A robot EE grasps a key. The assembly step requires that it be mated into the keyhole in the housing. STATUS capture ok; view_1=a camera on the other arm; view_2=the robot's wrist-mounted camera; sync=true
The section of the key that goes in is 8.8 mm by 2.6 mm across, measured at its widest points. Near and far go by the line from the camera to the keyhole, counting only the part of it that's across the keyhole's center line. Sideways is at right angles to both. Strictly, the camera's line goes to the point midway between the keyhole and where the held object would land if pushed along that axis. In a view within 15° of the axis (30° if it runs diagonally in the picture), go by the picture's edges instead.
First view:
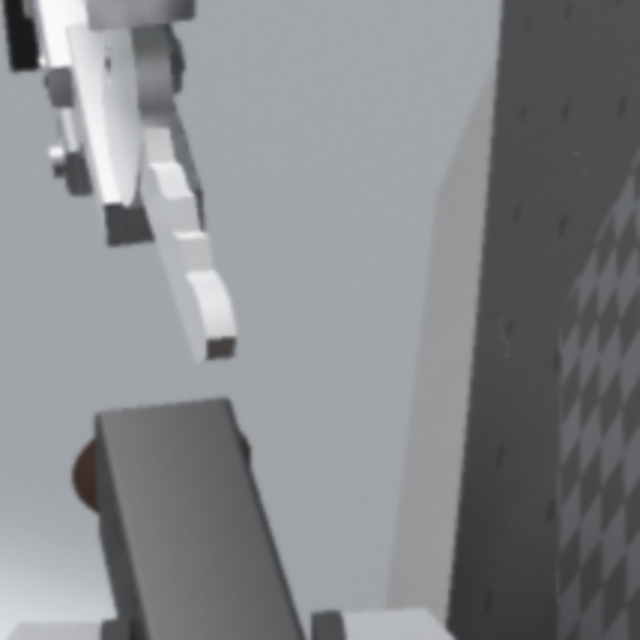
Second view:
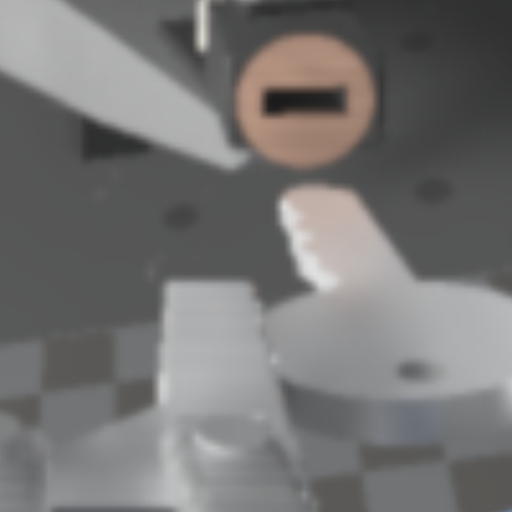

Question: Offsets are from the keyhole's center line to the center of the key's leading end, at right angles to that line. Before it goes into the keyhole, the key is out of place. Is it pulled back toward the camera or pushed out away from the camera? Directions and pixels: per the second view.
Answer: Pushed out
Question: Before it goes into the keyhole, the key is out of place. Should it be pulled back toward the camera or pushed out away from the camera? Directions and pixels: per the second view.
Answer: Pulled back
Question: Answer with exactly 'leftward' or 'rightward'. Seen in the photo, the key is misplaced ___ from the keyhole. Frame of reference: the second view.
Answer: leftward
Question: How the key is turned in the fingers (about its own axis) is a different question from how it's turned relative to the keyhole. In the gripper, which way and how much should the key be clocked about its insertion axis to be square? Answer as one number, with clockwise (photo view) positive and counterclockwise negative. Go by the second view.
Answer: 6°
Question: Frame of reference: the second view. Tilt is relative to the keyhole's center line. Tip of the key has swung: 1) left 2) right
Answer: 1
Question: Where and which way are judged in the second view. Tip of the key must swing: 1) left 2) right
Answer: 2
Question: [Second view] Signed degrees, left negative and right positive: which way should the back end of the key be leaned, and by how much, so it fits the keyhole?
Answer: -3°
